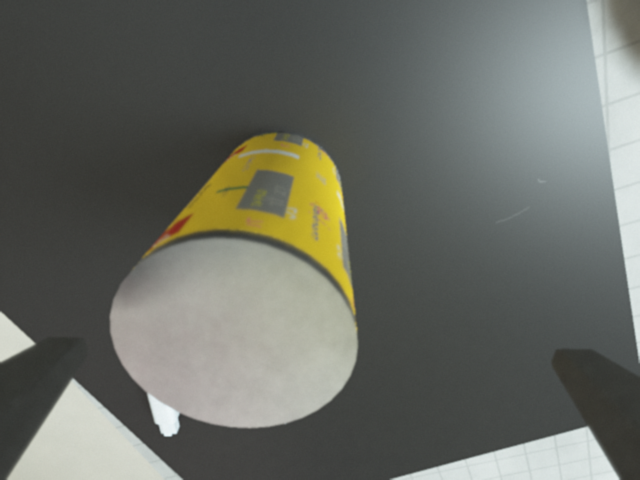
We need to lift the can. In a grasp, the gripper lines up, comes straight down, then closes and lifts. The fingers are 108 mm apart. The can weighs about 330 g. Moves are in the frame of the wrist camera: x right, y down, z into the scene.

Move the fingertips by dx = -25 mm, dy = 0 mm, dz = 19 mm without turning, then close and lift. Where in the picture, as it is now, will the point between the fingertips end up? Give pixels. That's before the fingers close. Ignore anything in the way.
[231, 332]

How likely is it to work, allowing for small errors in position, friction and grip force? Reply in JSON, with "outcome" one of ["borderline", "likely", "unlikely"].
{"outcome": "likely"}
